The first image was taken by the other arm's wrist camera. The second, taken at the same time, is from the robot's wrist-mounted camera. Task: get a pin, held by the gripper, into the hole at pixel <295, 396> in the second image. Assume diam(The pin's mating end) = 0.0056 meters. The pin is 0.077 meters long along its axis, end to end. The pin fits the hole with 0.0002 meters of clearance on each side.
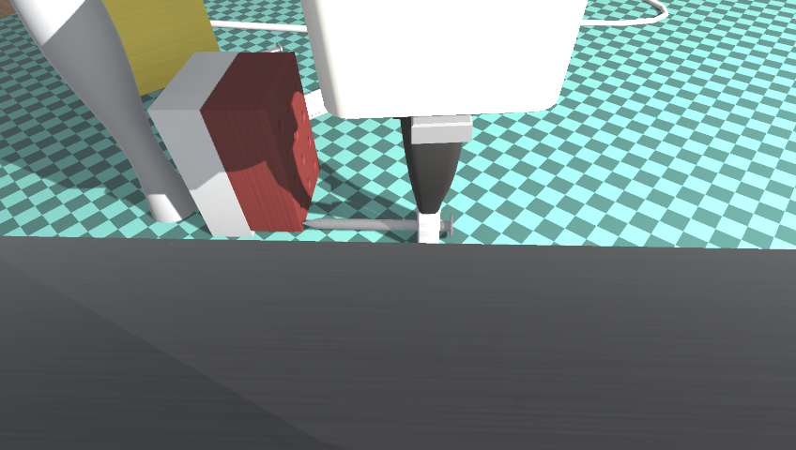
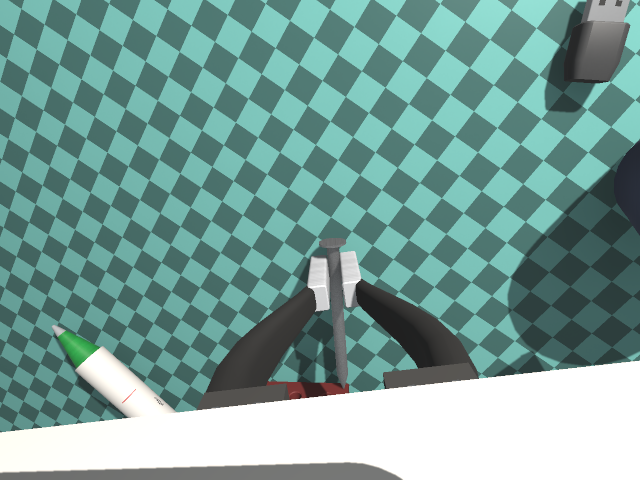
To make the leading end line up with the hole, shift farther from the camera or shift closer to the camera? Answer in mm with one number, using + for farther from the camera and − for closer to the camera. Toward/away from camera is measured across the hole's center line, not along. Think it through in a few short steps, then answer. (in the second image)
The second image: leading end at [343, 388], hole at [295, 396]
The first image: leading end at [302, 223], hole at [308, 183]
Let g be the gap along the axis, d the offset away from the second image's camera, and s the offset to the right in the second image
s ≈ 24.4 mm
In the second image it looks -0.2 mm out along the axis: 0.77 g + 0.63 d - 0.05 s = -0.2
In the first image it looks 20.2 mm across the axis (down is positive): 0.59 d + 0.81 s = 20.2
Solving: g = 0.7 mm, d = 0.7 mm
So: -0.7
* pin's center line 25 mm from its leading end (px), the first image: [350, 224]
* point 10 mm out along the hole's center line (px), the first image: [326, 184]
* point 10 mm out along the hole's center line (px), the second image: [293, 378]
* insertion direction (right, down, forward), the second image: [0.08, 0.96, 0.27]
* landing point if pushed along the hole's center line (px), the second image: [343, 388]
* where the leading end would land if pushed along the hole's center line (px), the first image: [301, 223]

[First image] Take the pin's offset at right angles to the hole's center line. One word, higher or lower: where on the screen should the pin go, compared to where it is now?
higher
